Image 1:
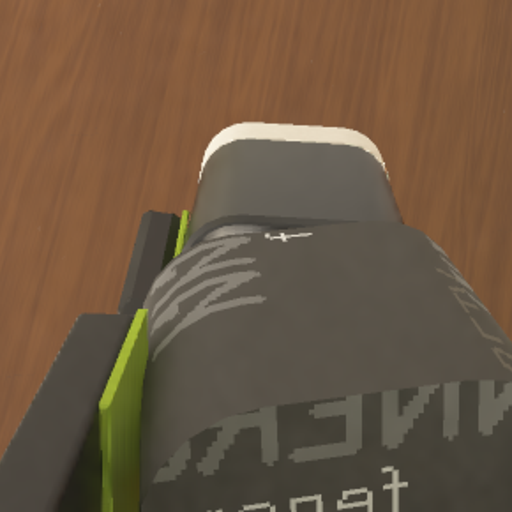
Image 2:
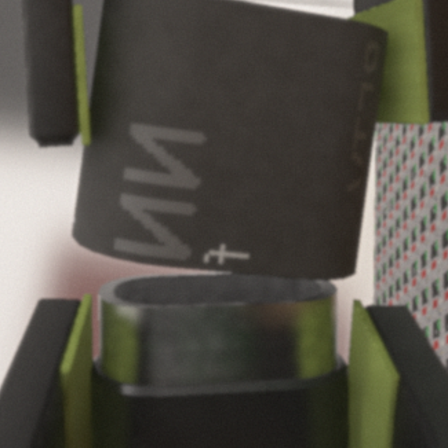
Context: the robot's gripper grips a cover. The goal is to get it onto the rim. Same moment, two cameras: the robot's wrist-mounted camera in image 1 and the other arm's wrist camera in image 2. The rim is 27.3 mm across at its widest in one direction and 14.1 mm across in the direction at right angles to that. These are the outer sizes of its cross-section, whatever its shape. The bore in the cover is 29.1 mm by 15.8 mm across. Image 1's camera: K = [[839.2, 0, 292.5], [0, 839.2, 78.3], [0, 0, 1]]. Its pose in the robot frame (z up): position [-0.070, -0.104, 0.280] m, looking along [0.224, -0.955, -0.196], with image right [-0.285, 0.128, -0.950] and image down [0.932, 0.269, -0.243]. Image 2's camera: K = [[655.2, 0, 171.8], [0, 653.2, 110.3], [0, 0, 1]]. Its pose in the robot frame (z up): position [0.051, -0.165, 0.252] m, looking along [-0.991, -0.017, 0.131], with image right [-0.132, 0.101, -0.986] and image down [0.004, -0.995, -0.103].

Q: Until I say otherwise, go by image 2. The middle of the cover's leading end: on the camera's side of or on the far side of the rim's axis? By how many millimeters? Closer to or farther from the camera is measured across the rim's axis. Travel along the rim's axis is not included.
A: 2.2 mm to the far side
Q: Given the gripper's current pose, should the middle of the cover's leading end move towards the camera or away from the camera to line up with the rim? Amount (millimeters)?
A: 2.2 mm towards
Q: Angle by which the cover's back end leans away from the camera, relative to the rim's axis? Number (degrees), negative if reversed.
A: +0.7
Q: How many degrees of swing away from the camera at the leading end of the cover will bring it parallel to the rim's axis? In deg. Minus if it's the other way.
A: +0.7
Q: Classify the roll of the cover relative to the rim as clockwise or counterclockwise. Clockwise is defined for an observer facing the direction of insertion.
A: counterclockwise
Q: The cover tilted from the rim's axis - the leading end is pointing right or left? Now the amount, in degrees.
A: 8.5 degrees left
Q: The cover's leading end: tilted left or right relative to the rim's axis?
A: left
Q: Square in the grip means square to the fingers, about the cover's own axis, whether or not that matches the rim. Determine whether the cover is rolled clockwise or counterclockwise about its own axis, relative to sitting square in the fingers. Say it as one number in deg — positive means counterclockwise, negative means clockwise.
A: +3.6
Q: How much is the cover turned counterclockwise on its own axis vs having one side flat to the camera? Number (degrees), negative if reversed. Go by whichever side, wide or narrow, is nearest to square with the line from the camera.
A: +16.1
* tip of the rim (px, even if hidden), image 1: (301, 316)
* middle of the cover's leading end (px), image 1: (303, 315)
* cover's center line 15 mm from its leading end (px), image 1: (332, 402)
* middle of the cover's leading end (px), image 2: (213, 251)
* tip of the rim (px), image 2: (217, 287)
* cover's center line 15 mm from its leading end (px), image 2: (230, 126)
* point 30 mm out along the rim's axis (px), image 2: (214, 28)
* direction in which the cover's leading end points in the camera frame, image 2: [-0.14, 0.99, 0.00]
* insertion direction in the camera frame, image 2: [0.01, 1.00, 0.00]
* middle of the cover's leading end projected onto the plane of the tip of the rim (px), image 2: (214, 282)
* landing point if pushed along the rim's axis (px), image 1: (302, 298)
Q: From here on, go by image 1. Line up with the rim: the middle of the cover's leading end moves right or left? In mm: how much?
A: 0.2 mm left
